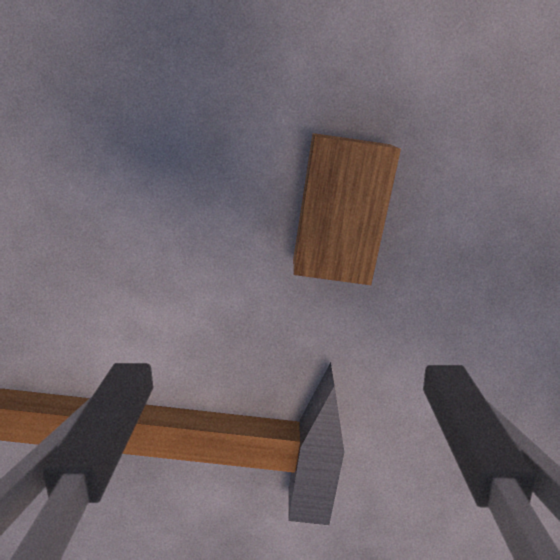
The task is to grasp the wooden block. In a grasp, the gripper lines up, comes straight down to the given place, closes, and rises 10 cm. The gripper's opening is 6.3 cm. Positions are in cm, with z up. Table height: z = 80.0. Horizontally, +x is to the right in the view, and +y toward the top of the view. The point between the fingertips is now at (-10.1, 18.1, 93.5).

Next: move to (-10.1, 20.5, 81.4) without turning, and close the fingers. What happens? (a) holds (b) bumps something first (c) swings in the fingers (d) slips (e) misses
b

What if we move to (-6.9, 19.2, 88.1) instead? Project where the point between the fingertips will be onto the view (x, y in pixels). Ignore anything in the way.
(385, 260)

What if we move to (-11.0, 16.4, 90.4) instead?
(258, 370)

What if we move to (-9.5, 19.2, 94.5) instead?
(315, 355)

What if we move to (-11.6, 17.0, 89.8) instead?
(238, 342)
